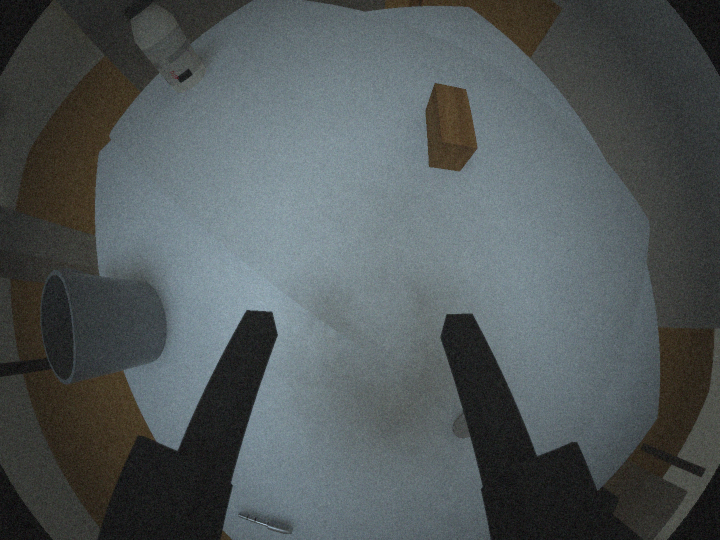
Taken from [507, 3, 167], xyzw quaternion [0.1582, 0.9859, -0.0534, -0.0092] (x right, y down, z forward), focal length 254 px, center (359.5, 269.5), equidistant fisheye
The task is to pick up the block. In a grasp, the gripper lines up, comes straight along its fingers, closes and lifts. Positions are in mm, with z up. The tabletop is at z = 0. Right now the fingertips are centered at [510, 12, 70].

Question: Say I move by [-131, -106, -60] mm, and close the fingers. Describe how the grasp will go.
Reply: A finger hits the block on the way in.
